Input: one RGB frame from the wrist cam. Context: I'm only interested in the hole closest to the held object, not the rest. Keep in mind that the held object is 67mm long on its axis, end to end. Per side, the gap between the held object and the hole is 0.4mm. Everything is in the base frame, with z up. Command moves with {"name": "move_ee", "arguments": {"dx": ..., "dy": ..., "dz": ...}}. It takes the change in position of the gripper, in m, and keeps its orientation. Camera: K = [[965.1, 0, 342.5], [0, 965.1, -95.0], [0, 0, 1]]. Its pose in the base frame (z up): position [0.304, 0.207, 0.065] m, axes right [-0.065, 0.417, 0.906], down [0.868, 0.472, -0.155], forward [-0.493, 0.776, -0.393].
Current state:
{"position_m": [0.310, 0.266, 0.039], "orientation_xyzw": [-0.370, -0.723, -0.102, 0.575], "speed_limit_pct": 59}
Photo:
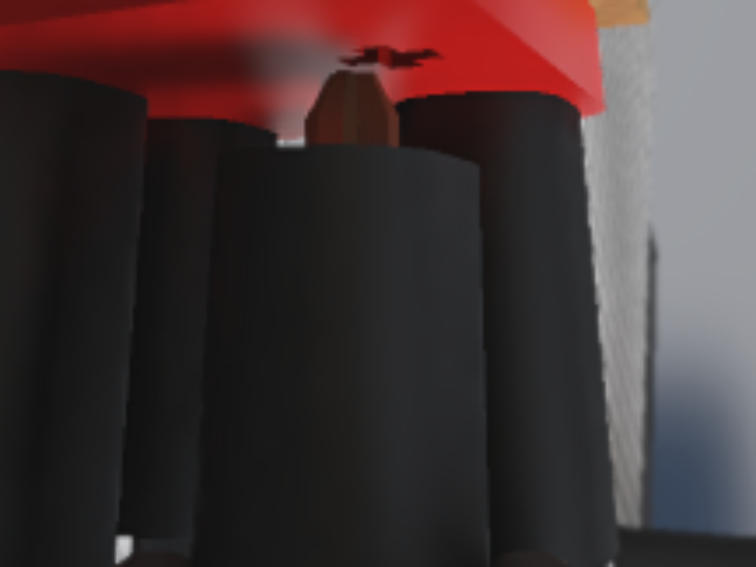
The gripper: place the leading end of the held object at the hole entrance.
{"name": "move_ee", "arguments": {"dx": -0.001, "dy": 0.001, "dz": 0.002}}

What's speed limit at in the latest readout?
59%
